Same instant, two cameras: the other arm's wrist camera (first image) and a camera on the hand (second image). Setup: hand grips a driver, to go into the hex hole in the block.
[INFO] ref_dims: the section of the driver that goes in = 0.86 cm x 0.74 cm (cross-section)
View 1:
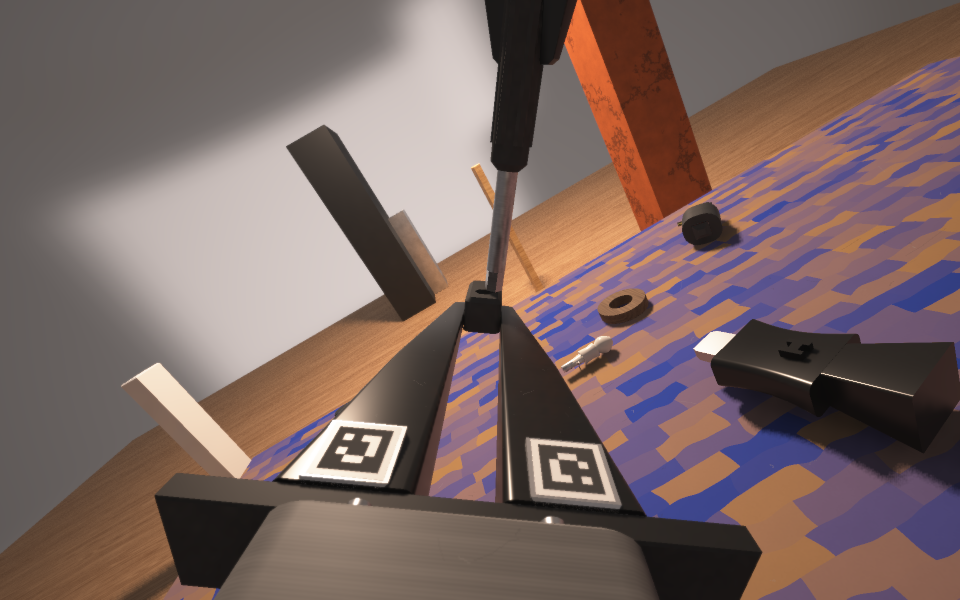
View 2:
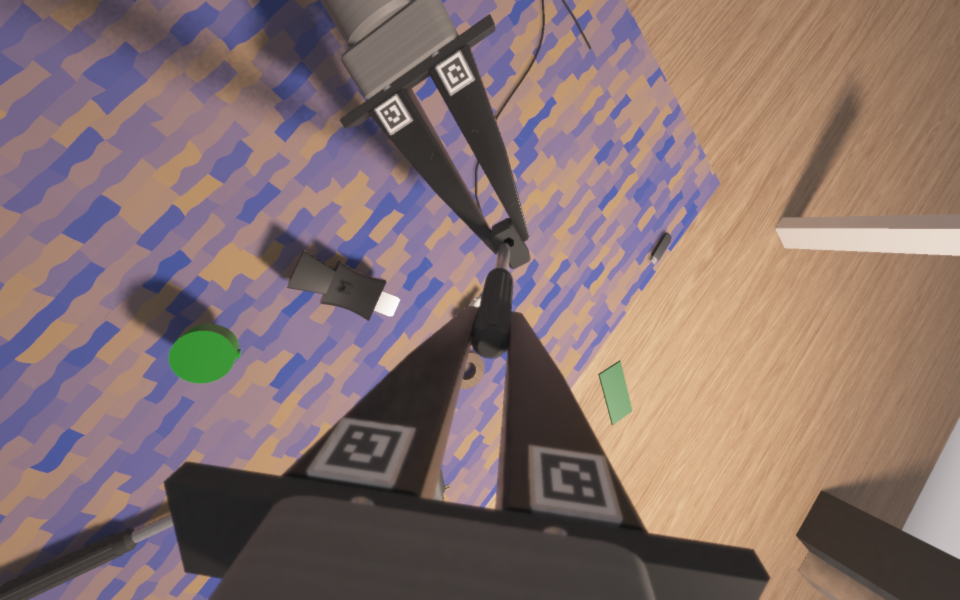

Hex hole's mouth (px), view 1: [483, 291]
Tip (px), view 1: [493, 289]
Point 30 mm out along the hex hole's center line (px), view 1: [489, 227]
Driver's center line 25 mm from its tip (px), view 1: [499, 238]
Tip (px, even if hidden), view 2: [504, 248]
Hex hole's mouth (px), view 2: [508, 242]
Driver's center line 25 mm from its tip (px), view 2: [502, 260]
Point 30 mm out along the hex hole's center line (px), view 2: [510, 261]
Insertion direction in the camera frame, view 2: [0.01, -0.52, 0.86]
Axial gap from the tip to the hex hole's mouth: 1.0 mm
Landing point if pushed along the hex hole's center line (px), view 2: [504, 247]
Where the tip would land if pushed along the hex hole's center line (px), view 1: [493, 291]

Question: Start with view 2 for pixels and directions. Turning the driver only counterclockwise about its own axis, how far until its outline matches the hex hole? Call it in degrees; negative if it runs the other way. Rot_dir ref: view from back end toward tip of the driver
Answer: 16

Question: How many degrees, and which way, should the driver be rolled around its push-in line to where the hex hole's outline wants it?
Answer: 16° counterclockwise.

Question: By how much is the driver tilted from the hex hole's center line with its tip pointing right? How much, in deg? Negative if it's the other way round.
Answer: 4

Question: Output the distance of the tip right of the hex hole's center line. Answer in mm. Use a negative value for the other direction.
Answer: -3.2

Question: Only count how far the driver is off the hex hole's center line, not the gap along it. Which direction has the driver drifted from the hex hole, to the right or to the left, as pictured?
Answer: It has drifted to the left.

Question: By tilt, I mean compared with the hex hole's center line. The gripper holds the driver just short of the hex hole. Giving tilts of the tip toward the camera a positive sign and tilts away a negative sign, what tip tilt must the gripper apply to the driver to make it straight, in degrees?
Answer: +6°

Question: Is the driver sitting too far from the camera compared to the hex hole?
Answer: Yes

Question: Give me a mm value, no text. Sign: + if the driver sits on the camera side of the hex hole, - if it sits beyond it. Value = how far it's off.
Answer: -3.4

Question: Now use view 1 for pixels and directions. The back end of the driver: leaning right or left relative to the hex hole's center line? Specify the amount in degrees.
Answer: 2 degrees right

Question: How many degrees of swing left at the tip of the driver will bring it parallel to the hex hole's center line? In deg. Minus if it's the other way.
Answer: -2
